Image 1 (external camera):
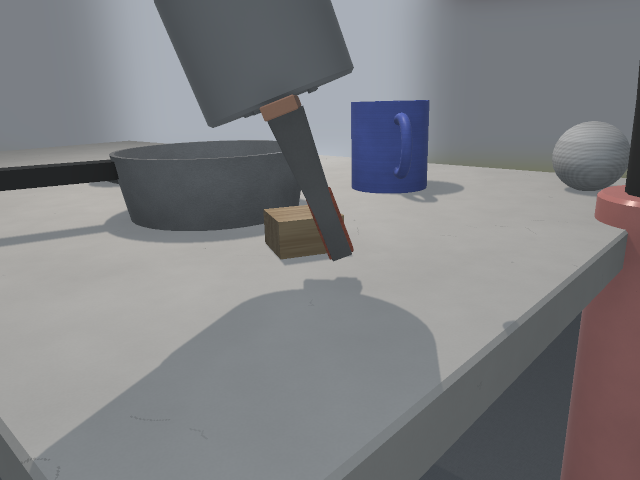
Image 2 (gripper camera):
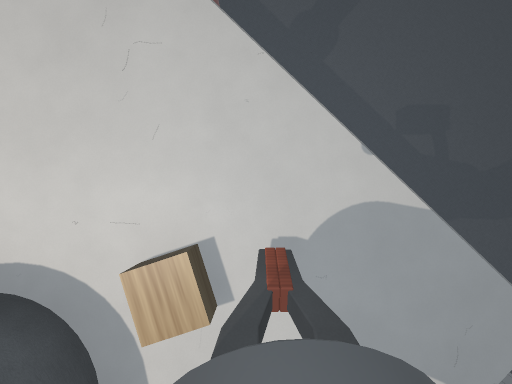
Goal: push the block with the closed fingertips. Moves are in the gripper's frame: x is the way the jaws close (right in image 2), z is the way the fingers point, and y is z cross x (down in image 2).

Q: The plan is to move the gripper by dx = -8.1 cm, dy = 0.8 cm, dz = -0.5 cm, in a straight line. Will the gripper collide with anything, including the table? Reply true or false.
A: true

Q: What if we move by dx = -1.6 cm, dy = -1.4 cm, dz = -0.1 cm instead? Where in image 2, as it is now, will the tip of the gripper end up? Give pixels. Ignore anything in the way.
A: (246, 236)

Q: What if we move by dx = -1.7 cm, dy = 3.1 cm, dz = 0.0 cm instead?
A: (247, 299)

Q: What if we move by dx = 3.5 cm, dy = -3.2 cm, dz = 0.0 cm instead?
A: (341, 206)
